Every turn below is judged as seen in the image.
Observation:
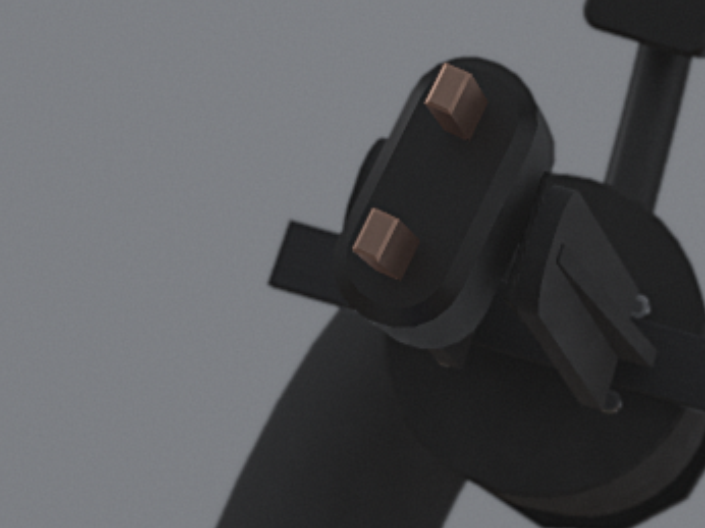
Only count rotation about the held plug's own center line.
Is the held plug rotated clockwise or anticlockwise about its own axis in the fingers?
clockwise
